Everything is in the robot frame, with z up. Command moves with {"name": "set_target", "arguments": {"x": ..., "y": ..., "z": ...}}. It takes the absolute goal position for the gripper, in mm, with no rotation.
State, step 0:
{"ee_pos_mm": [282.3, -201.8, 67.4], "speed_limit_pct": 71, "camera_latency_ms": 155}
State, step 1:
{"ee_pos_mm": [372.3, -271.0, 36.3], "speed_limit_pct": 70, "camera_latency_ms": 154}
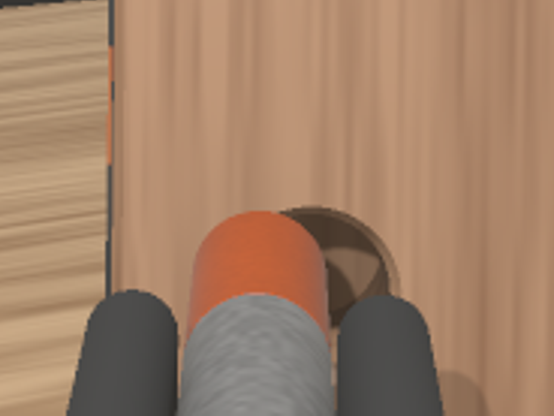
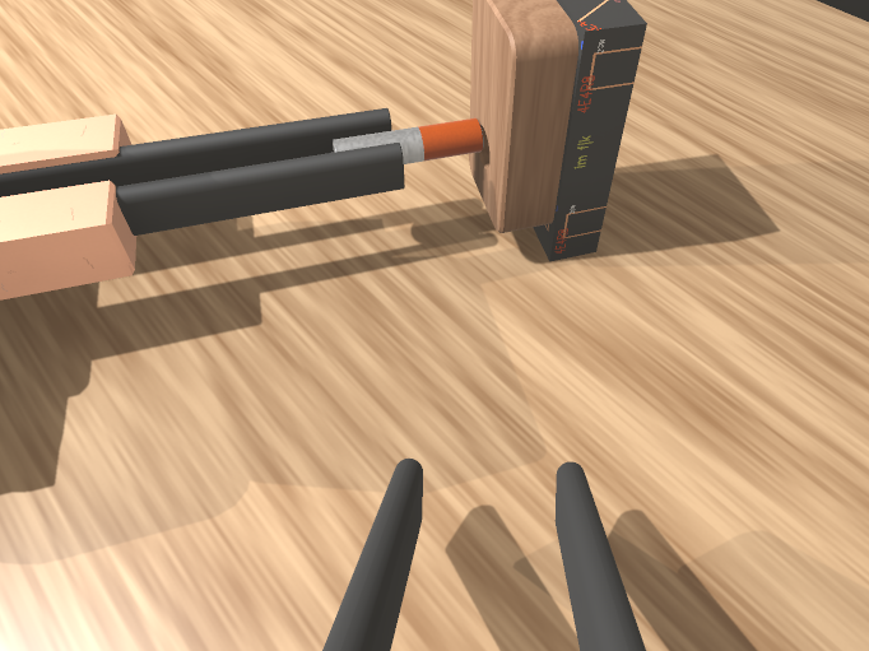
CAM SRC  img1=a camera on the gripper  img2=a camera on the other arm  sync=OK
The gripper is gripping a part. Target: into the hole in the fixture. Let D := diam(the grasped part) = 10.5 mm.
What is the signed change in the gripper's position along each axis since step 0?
[90.0, -69.2, -31.1]
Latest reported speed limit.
70%
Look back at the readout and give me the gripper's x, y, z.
[372.3, -271.0, 36.3]
